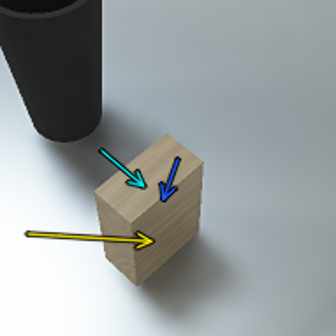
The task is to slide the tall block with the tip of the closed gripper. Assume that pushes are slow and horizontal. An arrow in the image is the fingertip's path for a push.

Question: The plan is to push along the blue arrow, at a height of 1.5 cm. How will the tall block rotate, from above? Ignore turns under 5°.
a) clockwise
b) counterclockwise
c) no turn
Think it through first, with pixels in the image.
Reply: The push goes from (178, 159) to (163, 199).
In the image, it goes mostly down.
The center of mass is at (151, 213). Projected to the push's height, it's at (152, 230).
The push's line passes through the center of mass.
Pushing down, through the center of mass, slides it with almost no turn.
Answer: c
